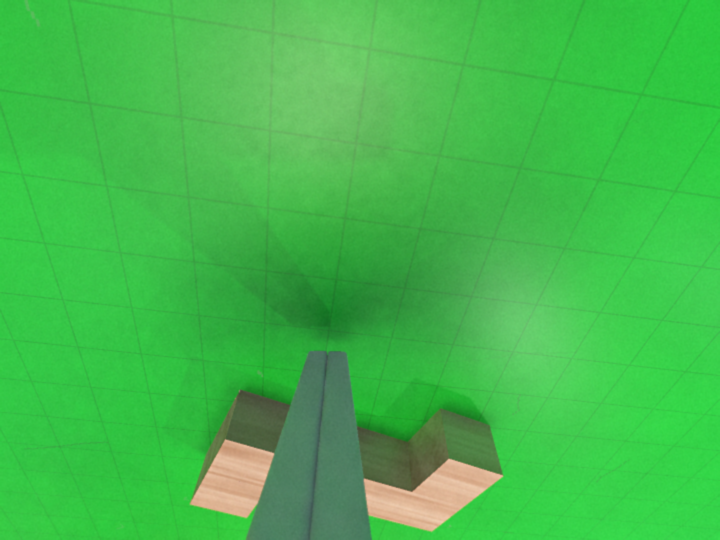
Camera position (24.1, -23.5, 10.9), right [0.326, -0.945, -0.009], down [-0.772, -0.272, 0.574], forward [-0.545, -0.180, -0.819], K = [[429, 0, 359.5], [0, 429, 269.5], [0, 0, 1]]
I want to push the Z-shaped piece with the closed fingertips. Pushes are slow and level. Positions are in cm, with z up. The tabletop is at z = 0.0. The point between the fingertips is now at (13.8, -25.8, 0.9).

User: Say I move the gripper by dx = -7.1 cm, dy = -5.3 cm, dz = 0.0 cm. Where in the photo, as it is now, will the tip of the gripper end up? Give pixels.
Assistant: (395, 491)

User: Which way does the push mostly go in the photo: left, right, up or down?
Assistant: down

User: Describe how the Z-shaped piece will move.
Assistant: It slides, and turns clockwise by about 25° (seen from above).
